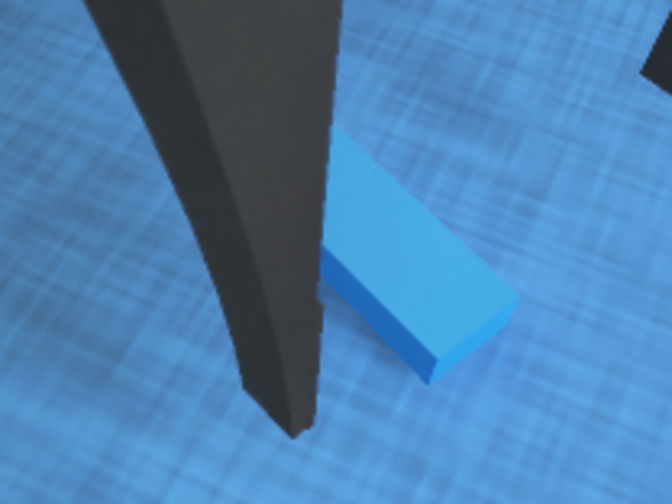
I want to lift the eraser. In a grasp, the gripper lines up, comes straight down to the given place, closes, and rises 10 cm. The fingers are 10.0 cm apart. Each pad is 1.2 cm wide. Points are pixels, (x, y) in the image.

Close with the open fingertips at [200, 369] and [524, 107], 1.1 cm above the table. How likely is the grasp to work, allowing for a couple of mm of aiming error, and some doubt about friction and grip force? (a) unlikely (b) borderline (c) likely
b
